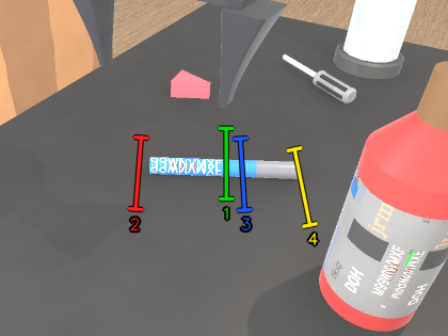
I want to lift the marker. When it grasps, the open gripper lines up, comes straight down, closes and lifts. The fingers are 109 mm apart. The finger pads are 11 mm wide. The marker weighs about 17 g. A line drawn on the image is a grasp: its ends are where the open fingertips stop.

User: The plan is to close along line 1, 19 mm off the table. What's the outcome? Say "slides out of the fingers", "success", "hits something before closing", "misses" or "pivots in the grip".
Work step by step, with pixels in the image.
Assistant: Open fingertips: (226, 198) and (226, 128)
Way in: clear.
Between the pads: nothing. They close 3 mm short of it.
Answer: misses
